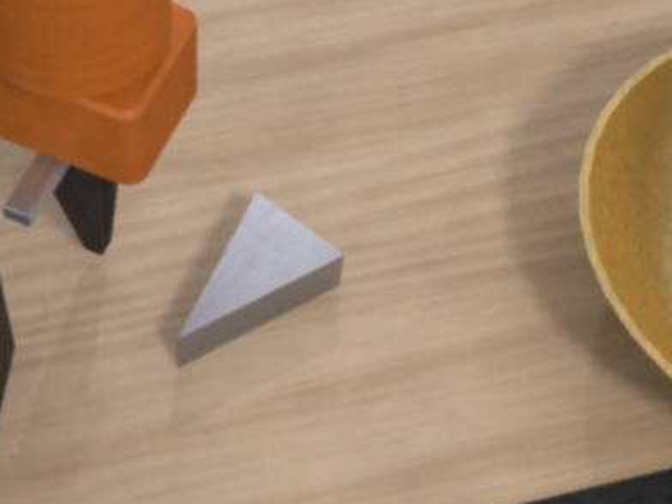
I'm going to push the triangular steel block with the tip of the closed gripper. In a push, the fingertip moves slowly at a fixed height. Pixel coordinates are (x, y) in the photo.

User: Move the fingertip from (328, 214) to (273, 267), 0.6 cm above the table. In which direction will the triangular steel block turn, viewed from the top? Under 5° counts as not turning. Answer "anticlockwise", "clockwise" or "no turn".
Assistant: no turn
